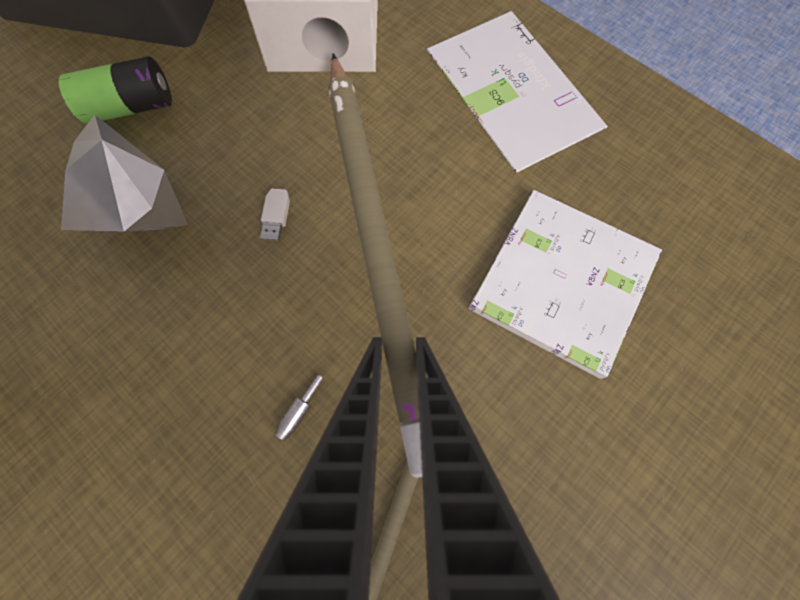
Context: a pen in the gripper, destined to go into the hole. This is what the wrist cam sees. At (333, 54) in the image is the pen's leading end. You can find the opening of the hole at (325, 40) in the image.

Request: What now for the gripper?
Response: Tilt the pen's tail end 14 deg left and 3 deg to the near side, pivoting on its leading end. Shift the pen 3 mm left and 4 mm to the near side. Then slide it straight in.

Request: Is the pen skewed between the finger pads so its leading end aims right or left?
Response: left
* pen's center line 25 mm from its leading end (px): (345, 109)
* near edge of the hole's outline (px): (327, 17)
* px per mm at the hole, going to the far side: 2.6
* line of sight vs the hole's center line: 37 deg
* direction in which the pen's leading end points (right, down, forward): [-0.22, -0.94, 0.27]
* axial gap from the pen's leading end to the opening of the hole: 1 mm
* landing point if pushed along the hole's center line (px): (333, 52)
